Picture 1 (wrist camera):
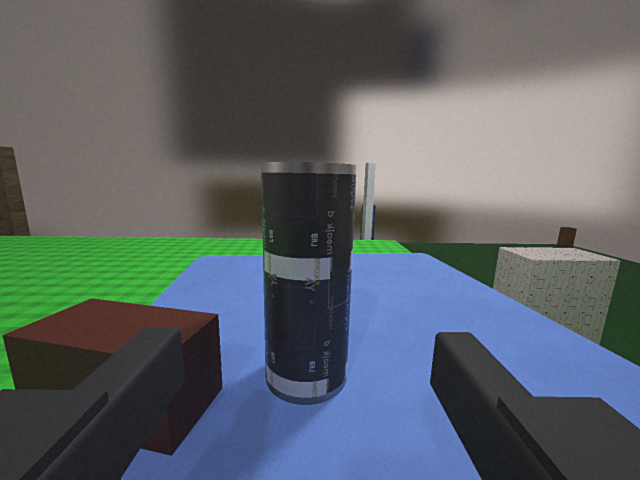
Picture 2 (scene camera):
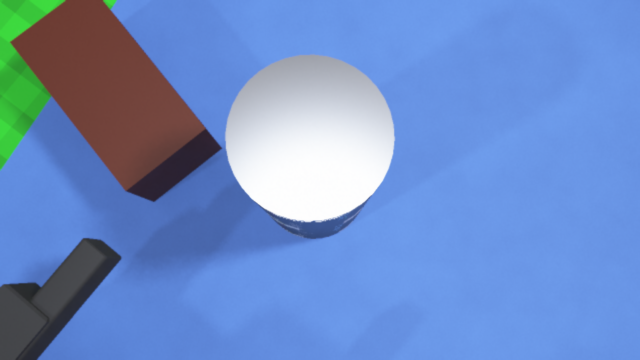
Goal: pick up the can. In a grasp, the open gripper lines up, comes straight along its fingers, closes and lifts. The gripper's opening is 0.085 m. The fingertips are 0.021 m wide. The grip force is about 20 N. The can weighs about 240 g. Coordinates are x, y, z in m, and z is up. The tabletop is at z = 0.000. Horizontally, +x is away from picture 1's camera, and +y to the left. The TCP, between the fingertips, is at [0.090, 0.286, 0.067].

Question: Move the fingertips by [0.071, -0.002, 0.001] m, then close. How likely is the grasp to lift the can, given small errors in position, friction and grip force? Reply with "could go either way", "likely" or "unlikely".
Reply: could go either way
